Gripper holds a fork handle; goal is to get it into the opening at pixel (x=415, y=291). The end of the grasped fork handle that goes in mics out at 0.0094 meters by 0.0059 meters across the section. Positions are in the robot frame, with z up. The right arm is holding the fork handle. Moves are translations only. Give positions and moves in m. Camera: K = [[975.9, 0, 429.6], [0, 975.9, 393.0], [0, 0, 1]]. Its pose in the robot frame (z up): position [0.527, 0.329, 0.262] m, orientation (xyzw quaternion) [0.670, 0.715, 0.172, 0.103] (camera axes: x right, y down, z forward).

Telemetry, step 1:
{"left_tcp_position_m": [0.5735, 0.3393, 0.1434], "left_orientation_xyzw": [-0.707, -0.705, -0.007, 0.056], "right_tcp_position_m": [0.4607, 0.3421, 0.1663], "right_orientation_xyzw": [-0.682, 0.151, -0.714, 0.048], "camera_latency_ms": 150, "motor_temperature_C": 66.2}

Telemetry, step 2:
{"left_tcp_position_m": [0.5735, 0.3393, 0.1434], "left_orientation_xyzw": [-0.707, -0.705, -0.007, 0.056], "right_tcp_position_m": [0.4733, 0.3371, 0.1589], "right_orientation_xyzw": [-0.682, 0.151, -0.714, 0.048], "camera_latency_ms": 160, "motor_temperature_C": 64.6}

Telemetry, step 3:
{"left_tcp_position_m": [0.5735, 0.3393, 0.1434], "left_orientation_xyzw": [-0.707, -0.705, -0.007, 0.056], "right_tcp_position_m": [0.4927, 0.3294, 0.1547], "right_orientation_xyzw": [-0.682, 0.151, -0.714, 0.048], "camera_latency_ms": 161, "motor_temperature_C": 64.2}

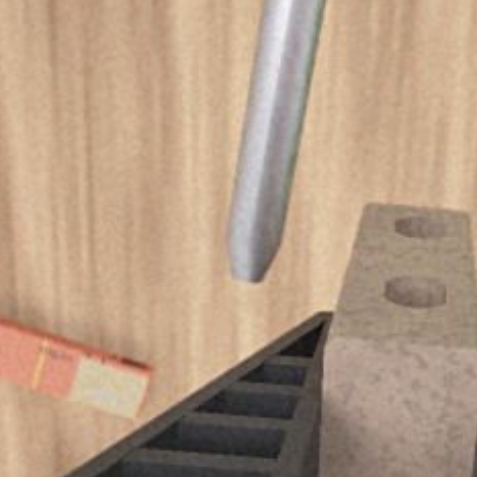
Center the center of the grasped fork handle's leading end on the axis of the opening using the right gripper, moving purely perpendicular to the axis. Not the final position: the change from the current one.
[0.0000, 0.0187, 0.0006]
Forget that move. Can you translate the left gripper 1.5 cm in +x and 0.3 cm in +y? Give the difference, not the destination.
[0.0150, 0.0030, 0.0000]
